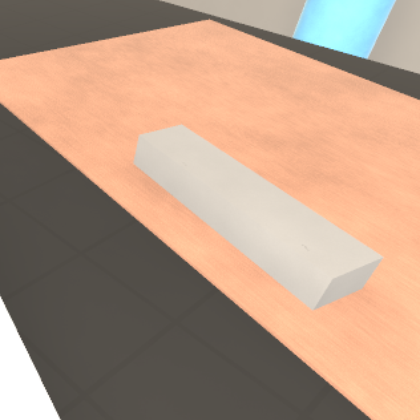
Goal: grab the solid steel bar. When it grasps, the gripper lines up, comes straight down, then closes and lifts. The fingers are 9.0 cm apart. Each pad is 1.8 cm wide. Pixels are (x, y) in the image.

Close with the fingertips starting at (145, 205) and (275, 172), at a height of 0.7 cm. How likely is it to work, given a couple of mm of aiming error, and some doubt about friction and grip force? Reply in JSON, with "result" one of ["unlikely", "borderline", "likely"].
{"result": "likely"}
